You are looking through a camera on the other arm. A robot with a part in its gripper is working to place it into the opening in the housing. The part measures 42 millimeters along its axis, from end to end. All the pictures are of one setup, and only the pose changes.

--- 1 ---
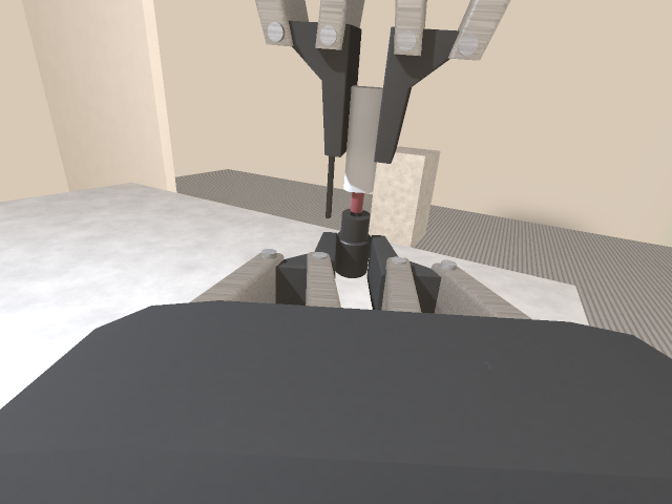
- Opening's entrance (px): (356, 214)
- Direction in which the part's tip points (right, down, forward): [-0.06, 0.85, 0.52]

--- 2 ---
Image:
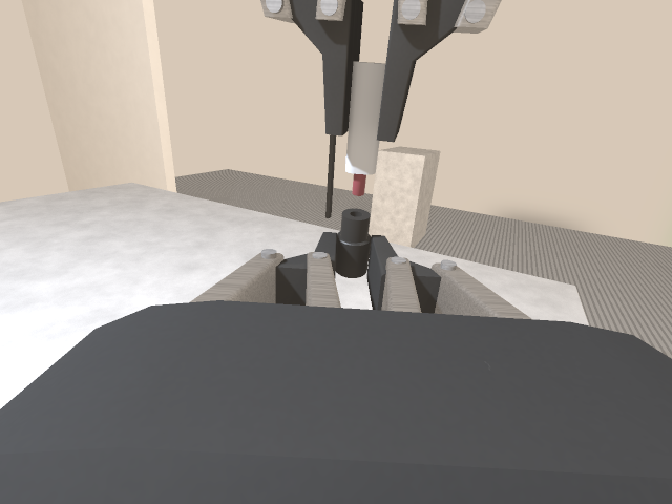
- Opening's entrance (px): (356, 214)
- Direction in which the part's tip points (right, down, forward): [-0.06, 0.85, 0.52]

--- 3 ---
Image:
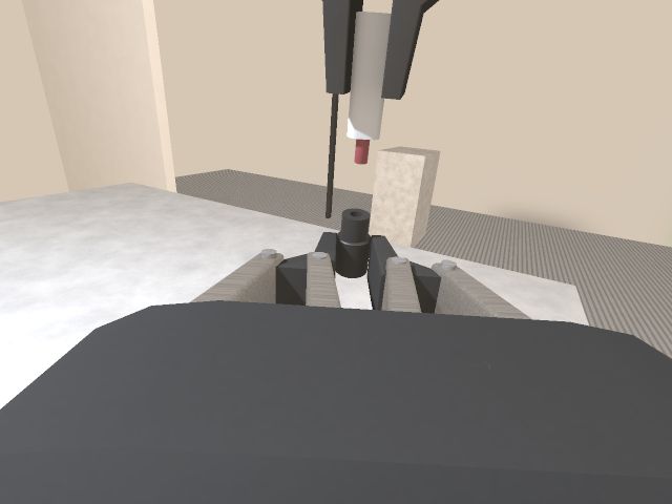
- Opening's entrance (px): (356, 214)
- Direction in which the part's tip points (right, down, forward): [-0.06, 0.85, 0.52]

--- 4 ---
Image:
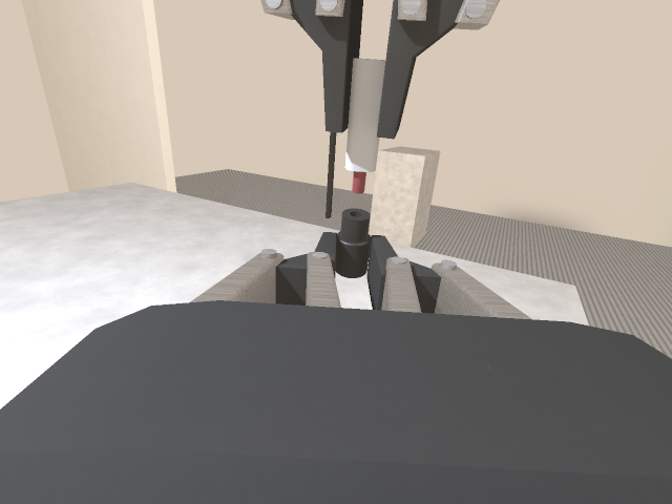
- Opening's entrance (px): (356, 214)
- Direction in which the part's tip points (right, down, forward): [-0.06, 0.85, 0.52]

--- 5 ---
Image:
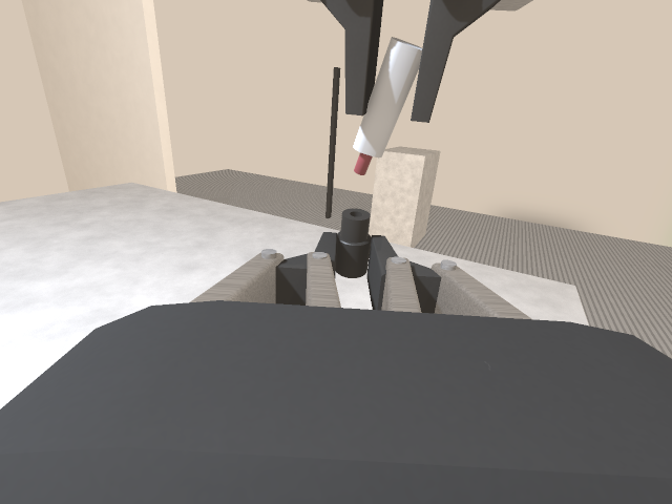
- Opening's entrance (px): (356, 214)
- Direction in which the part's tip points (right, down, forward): [-0.29, 0.72, 0.63]

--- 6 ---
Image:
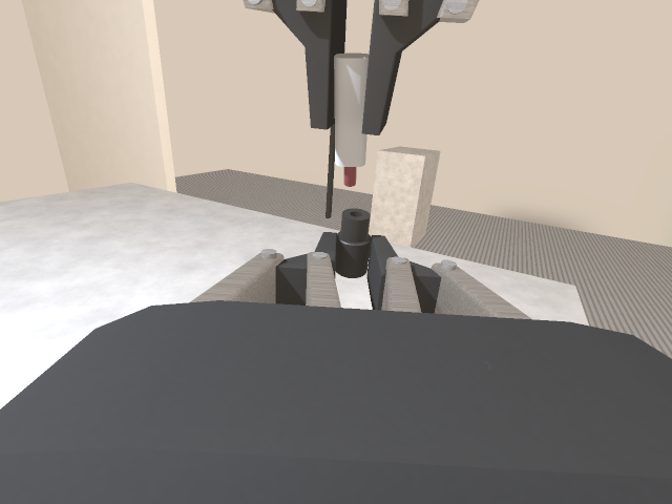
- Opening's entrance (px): (356, 214)
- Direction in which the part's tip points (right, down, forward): [0.01, 0.75, 0.66]

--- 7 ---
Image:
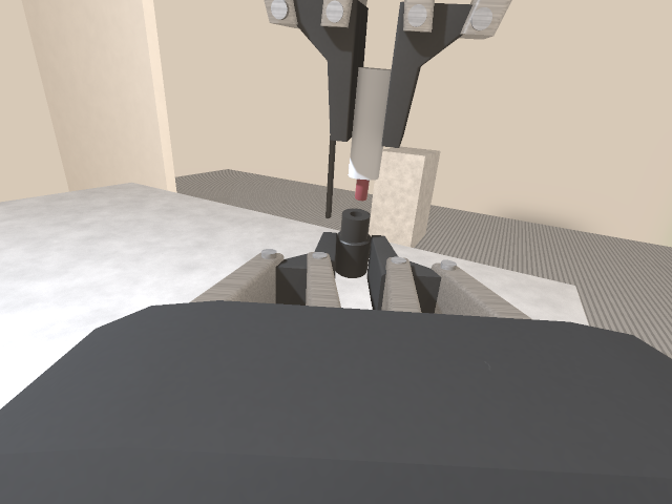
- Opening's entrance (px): (356, 214)
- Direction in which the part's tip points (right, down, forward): [-0.07, 0.84, 0.53]
